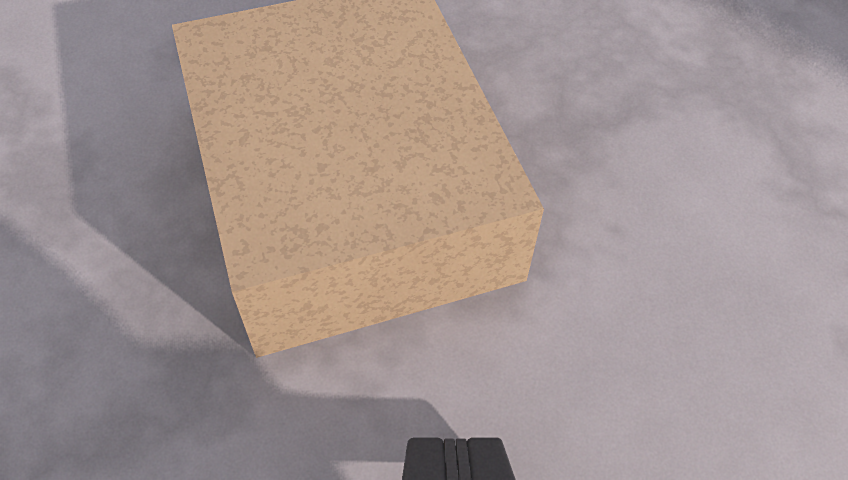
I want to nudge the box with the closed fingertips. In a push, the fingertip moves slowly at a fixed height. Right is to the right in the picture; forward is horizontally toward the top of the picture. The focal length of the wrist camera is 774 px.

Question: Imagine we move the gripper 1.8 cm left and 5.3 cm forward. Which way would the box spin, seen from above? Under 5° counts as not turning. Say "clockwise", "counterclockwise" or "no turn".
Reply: no turn
